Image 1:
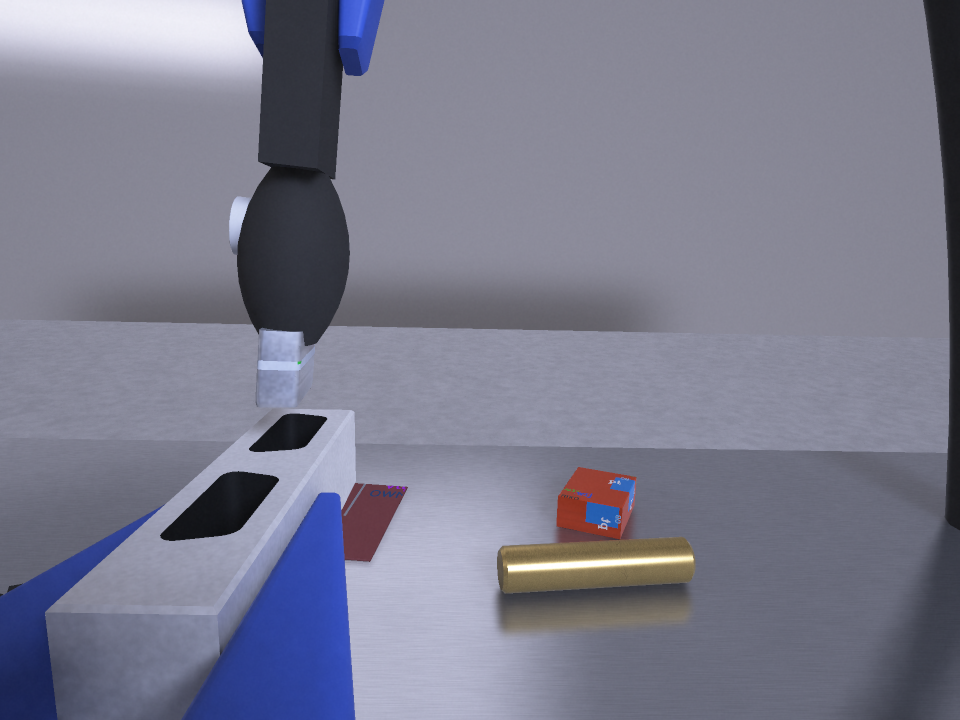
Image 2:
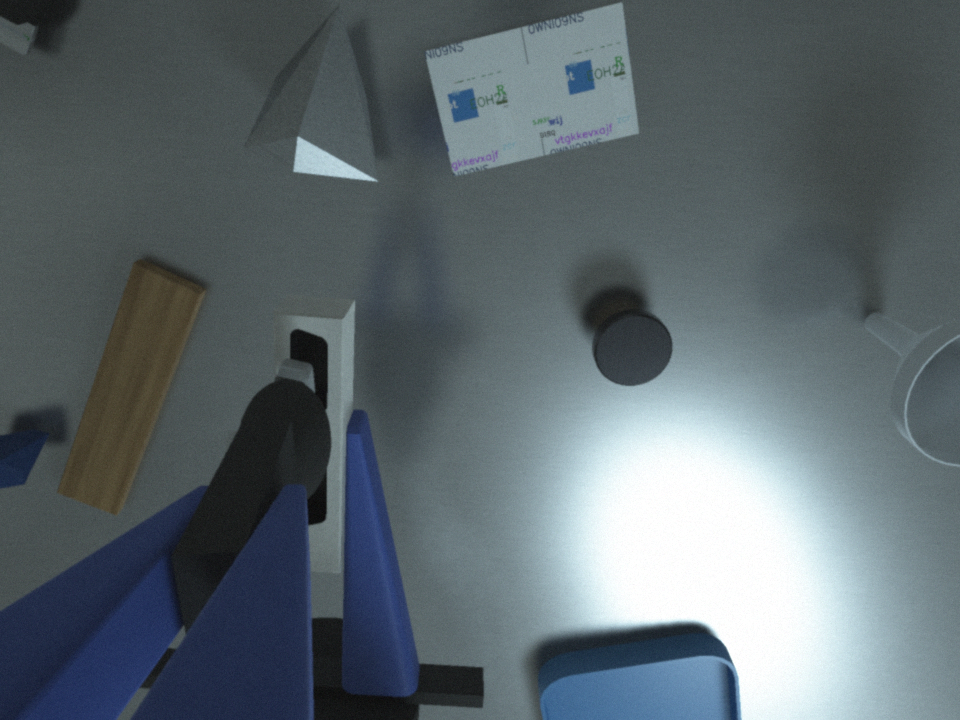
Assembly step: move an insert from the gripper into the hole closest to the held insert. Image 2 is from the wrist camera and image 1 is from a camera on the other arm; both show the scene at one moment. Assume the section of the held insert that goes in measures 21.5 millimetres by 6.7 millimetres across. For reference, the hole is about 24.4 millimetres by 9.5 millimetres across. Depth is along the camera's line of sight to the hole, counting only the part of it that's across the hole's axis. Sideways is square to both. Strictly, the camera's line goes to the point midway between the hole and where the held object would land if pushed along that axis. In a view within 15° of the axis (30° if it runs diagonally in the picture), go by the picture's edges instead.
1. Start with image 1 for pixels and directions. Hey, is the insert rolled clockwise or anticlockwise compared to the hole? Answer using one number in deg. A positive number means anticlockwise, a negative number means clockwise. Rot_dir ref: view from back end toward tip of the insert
+5

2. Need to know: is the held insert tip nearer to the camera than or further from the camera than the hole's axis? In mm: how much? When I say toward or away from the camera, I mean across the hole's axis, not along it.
2.8 mm nearer

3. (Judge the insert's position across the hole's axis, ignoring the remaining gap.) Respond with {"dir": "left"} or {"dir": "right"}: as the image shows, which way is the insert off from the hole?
{"dir": "left"}

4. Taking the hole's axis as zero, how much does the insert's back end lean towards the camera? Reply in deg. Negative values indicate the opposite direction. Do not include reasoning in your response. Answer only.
0

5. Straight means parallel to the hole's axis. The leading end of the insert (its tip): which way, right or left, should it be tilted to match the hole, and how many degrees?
Right, 5°
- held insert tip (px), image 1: (286, 394)
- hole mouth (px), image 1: (292, 431)
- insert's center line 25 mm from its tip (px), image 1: (295, 256)
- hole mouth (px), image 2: (309, 375)
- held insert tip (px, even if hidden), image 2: (302, 397)
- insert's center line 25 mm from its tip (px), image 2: (285, 443)
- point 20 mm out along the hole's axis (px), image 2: (289, 407)
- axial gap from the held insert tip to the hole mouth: 7.8 mm
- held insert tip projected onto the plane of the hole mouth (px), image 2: (309, 385)
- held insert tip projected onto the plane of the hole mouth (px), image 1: (288, 435)

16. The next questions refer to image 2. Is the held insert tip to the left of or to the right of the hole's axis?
right

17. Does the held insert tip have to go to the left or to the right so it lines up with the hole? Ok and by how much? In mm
1.4 mm left
